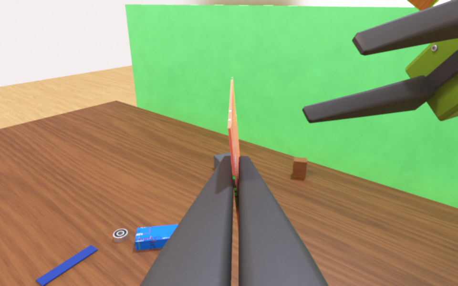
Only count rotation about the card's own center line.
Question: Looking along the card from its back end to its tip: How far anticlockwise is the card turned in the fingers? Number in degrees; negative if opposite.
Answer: 5
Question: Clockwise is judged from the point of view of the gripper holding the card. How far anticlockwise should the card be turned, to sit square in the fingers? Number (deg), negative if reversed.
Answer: -5
